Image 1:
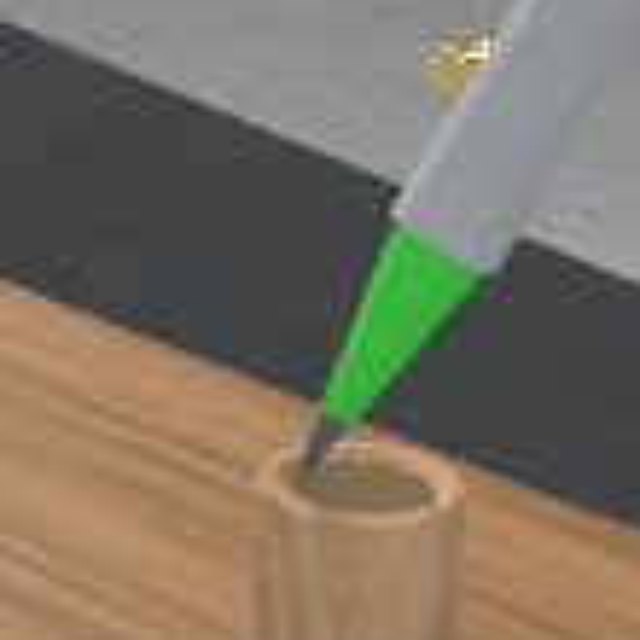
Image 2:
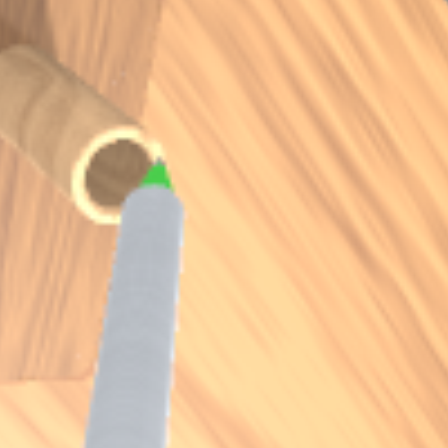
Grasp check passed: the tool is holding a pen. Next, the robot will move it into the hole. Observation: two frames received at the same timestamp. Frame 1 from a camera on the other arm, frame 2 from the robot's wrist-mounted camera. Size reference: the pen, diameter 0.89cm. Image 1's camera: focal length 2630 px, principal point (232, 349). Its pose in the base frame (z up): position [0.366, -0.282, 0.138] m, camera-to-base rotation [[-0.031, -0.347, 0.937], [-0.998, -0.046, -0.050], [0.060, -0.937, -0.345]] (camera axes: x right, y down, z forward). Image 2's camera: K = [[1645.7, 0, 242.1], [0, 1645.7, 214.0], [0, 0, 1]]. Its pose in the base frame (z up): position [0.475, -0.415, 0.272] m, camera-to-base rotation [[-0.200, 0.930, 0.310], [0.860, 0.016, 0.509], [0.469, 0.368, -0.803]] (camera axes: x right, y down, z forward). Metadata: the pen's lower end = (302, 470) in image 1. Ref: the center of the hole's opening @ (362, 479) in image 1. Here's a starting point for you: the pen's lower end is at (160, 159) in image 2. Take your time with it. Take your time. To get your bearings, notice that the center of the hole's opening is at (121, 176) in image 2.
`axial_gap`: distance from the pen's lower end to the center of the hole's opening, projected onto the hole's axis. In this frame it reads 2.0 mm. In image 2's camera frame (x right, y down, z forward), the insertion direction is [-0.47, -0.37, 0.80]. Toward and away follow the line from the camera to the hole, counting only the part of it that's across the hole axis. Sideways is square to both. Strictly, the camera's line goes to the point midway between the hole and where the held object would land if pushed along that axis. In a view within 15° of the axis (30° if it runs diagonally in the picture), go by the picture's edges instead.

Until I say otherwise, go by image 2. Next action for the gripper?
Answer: Swing the pen's back end 19° up in the image and 21° away from the camera, pivoting on its leading end. Shift the pen 5.7 mm down in the image and 2.3 mm towards the camera. Then slide it straight in.
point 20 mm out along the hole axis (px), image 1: (383, 230)
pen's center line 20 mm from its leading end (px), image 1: (441, 244)
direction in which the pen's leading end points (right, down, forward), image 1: [-0.51, 0.84, 0.19]
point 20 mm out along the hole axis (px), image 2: (178, 225)
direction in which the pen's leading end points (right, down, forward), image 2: [0.00, -0.41, 0.91]
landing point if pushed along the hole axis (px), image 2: (154, 155)
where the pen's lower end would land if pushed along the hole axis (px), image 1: (300, 495)

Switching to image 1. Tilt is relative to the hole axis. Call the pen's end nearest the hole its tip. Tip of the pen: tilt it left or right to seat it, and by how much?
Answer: Right by 27°

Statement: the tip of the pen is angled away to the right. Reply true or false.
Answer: false
